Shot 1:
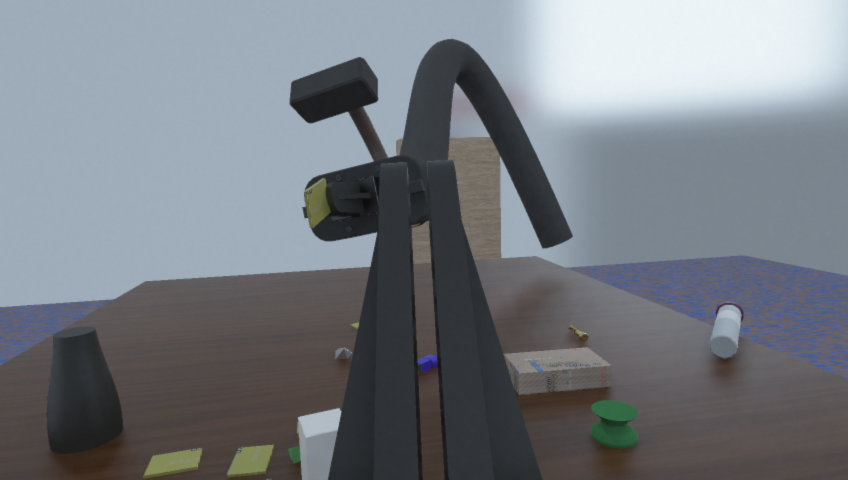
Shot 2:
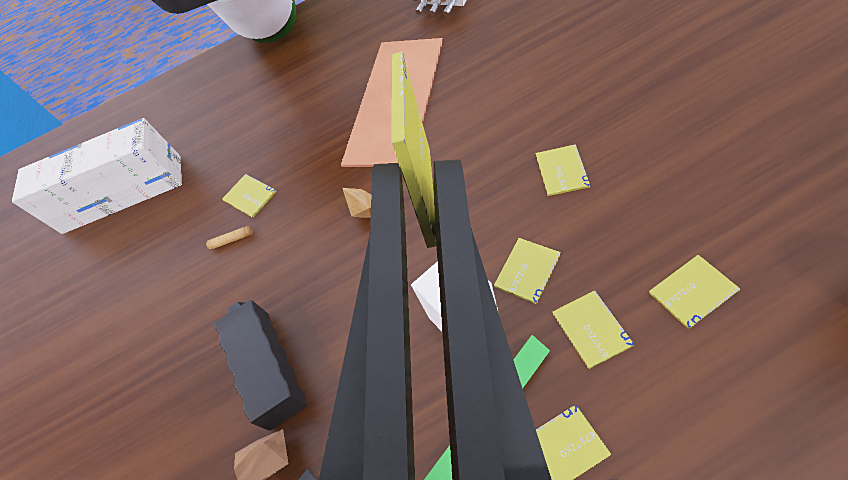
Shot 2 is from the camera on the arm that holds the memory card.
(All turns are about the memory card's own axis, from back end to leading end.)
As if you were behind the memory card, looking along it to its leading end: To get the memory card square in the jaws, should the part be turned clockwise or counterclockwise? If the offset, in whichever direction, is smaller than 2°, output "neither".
clockwise
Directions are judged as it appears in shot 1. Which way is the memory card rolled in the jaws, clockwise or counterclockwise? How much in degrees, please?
clockwise, 12°
